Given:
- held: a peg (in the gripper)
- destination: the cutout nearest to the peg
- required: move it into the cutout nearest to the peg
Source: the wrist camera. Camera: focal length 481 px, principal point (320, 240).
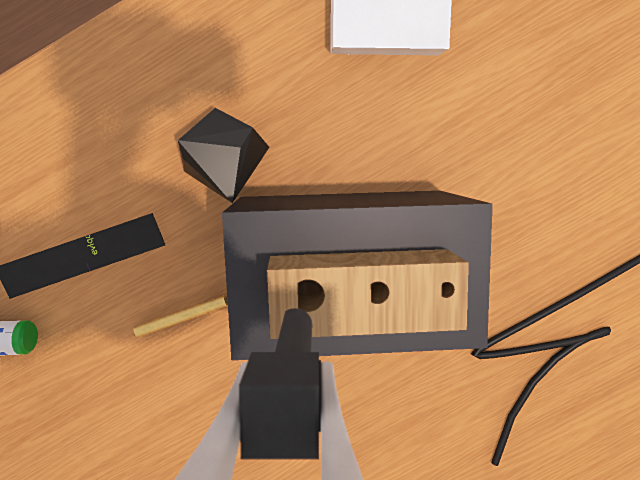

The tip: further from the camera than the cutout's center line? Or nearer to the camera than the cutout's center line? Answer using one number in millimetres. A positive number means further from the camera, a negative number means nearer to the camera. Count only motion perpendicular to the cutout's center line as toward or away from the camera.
7.0
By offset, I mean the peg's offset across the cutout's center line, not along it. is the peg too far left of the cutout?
yes
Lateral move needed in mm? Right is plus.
6.8 mm
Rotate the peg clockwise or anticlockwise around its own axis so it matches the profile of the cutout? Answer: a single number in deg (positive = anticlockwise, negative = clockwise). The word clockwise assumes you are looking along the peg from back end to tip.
1.6
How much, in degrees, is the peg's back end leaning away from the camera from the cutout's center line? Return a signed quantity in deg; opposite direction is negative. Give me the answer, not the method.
-2.2
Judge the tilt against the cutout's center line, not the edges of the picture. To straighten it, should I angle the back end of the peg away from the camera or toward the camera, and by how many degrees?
Away from the camera, 2.2 degrees
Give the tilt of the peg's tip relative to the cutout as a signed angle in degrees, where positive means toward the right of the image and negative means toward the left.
+3.1°
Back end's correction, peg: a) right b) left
a
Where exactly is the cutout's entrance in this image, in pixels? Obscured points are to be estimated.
(307, 295)
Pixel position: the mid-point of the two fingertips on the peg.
(287, 367)
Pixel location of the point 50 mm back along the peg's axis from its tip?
(287, 371)
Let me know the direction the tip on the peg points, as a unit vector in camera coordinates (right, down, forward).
[0.00, -0.14, 0.99]
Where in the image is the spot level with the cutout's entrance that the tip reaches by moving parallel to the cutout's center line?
(294, 310)
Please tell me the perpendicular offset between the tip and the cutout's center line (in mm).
9.7 mm
